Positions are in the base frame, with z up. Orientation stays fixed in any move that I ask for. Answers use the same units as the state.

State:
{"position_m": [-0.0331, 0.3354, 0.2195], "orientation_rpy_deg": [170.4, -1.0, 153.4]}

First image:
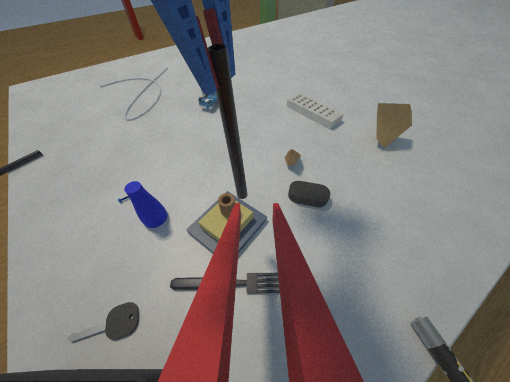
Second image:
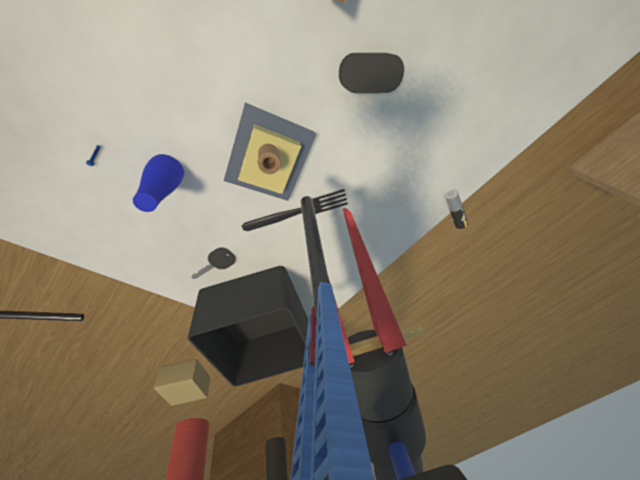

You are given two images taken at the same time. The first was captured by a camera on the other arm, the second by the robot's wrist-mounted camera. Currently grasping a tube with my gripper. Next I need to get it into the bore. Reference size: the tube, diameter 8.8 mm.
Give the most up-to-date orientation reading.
[170.4, -1.0, 153.4]
